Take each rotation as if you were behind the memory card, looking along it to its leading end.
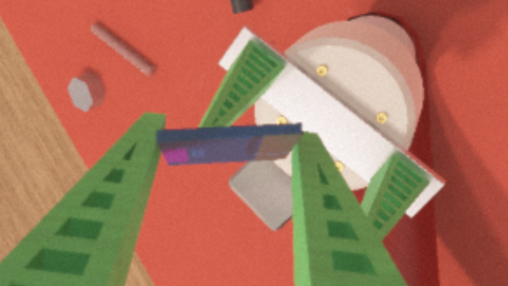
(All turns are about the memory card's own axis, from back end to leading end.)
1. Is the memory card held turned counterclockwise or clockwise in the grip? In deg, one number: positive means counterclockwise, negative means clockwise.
10.1

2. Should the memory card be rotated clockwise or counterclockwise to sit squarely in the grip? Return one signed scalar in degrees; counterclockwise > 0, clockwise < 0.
-10.1
